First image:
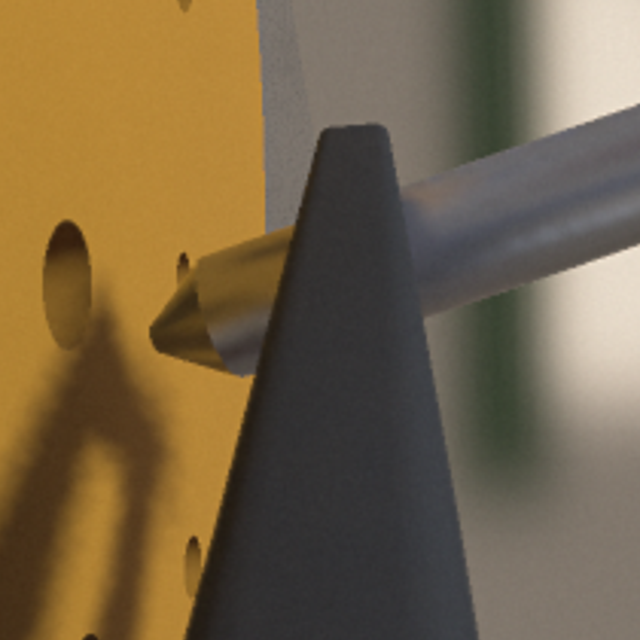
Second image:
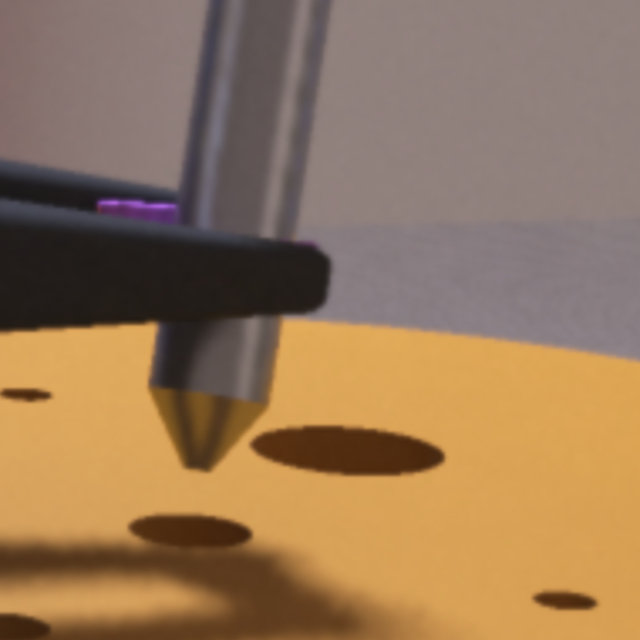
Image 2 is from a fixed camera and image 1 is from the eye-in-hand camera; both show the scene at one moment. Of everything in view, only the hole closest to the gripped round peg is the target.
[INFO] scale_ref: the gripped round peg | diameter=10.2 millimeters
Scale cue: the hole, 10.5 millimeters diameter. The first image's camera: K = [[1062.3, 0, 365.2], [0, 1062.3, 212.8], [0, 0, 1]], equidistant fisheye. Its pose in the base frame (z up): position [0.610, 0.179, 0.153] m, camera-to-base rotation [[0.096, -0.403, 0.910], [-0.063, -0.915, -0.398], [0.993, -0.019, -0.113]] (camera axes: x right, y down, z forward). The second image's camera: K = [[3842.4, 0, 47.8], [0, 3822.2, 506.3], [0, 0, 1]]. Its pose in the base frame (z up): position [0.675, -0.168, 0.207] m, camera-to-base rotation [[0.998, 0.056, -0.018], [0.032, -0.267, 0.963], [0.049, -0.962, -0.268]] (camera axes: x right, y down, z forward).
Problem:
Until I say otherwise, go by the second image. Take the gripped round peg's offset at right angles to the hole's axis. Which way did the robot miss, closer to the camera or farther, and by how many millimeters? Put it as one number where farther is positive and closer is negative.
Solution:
-5.0 mm
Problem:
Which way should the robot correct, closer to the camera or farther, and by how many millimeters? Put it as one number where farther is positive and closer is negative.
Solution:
+5.0 mm
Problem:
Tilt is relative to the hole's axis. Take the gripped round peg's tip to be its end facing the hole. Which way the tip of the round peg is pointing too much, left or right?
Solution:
It points too much to the left.
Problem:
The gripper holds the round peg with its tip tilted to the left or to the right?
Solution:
The tip is tilted to the left.
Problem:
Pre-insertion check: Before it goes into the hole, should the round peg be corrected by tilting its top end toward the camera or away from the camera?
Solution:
Its top end should be tilted 17.2° toward the camera.
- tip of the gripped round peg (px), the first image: (155, 339)
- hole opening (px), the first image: (68, 285)
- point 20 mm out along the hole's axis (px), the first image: (312, 283)
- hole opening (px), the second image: (190, 530)
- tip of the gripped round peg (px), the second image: (196, 470)
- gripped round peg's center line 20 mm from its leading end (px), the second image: (234, 231)
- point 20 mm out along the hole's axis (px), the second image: (204, 299)
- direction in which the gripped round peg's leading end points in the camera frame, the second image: [-0.15, 0.99, -0.03]
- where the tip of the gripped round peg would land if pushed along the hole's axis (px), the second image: (192, 547)
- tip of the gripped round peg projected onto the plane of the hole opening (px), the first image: (80, 338)
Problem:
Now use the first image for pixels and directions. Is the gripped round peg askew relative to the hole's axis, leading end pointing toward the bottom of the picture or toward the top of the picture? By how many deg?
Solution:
down, 17.7 degrees
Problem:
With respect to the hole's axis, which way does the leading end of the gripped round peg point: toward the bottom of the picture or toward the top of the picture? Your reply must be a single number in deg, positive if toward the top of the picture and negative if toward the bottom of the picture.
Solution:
-17.7
